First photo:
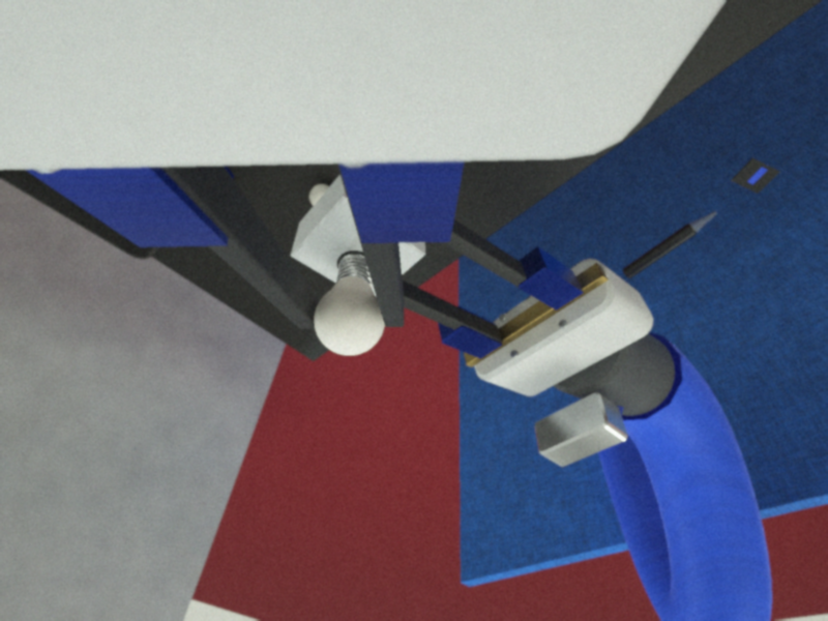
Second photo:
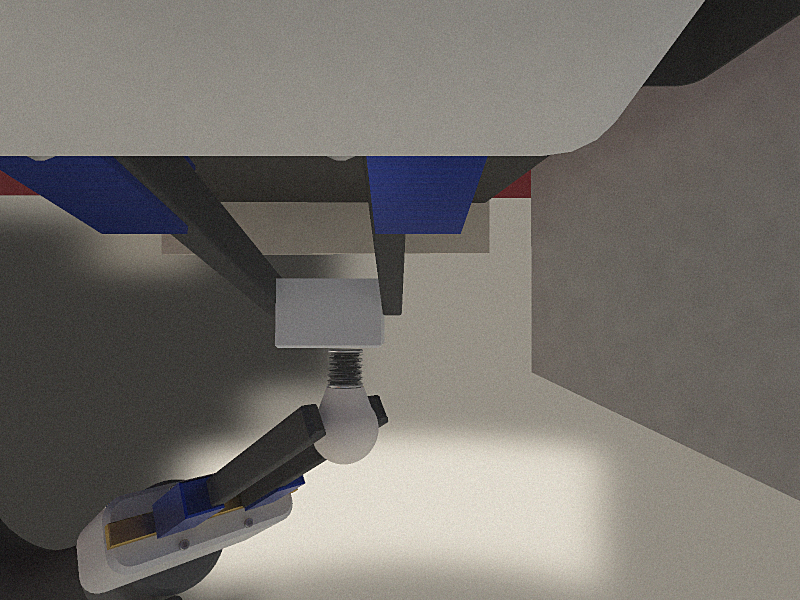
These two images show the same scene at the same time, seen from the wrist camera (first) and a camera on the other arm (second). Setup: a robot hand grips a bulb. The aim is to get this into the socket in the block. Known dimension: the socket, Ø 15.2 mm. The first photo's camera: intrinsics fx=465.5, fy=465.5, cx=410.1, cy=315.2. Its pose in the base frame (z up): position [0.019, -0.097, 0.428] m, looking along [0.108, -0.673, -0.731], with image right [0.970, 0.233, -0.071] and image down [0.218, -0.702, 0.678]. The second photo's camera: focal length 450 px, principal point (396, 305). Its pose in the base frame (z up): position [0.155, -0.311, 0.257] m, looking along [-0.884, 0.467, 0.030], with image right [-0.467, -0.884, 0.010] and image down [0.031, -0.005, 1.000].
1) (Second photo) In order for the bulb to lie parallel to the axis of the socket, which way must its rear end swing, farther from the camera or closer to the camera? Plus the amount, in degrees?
0 degrees
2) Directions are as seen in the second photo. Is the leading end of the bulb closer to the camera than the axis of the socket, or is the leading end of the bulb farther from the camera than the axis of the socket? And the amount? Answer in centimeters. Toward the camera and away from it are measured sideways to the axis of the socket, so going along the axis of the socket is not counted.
0.00 cm
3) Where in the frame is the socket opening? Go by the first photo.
(355, 265)
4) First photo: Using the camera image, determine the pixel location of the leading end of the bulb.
(356, 266)
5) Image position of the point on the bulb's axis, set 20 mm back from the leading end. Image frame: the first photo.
(352, 301)
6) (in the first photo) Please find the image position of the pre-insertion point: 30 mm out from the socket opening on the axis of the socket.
(349, 318)
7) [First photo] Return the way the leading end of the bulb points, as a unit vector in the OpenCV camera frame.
[0.00, -0.72, 0.69]
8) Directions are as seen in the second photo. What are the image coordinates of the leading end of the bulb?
(345, 349)
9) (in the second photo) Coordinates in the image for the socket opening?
(346, 346)
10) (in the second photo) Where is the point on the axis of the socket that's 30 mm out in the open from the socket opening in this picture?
(346, 426)
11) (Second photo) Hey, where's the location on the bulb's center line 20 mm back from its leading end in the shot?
(345, 402)
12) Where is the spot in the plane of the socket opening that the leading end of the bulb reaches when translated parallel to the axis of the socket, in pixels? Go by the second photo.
(345, 346)
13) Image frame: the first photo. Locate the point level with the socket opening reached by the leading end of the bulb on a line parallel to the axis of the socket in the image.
(356, 264)
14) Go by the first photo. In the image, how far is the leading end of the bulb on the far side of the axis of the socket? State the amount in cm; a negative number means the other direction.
-0.03
